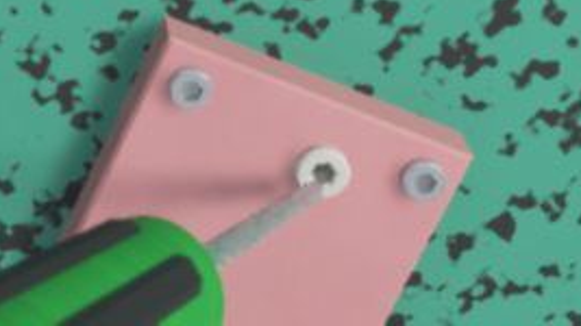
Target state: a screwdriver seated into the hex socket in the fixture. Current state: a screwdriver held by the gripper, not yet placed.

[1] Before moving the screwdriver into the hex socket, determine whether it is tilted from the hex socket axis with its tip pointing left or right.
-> Right
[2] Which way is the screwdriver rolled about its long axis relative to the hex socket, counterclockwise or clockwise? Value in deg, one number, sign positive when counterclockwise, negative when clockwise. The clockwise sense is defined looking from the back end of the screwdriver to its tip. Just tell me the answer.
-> 22
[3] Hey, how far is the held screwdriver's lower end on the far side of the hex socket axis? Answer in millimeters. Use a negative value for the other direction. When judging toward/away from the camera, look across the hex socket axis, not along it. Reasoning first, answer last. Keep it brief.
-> Tip at (314, 190), hex socket at (323, 175)
Gap along the axis ≈ 2.8 mm
Pushed straight in, it lands at (310, 180)
Its miss has a component of 1.1 px away from the camera
Scale that way ≈ 6.46 px/mm
Offset = 1.1 / 6.46 = 0.2 mm
=> 0.2
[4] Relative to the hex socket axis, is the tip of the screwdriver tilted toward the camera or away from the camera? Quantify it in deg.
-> Away, 27°
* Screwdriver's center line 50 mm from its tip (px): (208, 258)
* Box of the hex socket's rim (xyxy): [310, 164, 335, 186]
